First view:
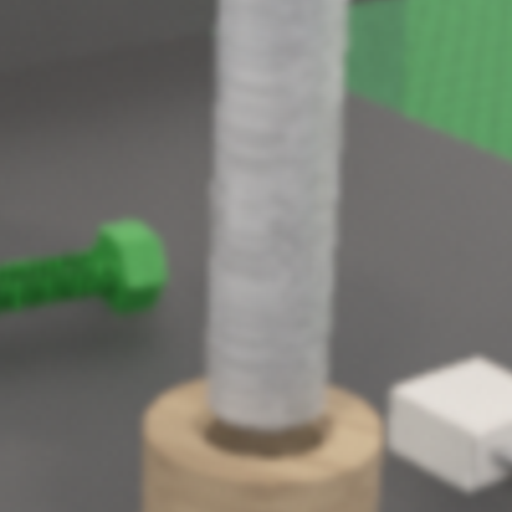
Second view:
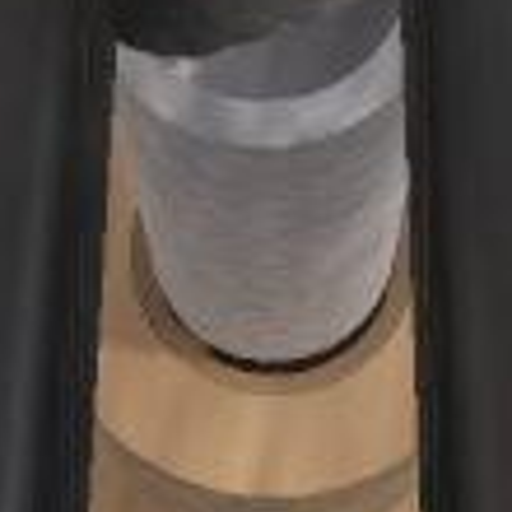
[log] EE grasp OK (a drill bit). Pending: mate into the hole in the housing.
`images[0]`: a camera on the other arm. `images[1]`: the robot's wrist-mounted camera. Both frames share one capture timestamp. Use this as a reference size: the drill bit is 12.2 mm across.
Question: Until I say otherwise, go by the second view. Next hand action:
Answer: It's lined up and straight, so slide it straight in.
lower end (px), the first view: (264, 410)
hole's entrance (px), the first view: (263, 426)
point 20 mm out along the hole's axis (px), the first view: (272, 247)
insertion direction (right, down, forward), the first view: [-0.01, 0.94, 0.34]
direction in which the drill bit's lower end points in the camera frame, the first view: [-0.01, 0.94, 0.34]
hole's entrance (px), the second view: (274, 248)
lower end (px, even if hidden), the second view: (273, 241)
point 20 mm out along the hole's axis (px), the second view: (272, 165)
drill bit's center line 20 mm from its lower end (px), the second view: (270, 156)
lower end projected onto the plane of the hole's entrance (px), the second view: (273, 248)
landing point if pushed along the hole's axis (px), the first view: (264, 426)
